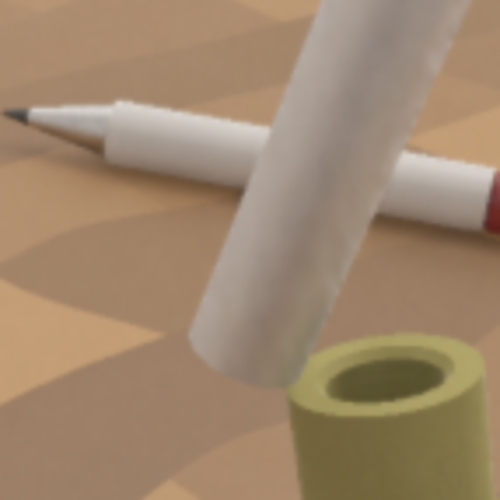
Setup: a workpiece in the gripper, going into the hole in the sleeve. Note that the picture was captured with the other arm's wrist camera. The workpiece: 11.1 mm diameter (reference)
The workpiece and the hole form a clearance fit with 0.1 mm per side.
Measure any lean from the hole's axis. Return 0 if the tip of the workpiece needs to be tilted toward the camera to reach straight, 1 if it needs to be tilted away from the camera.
0
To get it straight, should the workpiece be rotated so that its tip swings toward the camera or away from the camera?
Toward the camera
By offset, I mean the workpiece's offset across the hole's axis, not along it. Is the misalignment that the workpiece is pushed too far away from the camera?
No
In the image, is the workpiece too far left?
Yes
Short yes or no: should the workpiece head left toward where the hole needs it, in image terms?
No
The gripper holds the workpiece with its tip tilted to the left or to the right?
The tip is tilted to the left.
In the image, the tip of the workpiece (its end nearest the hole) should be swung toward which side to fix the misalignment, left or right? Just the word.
right
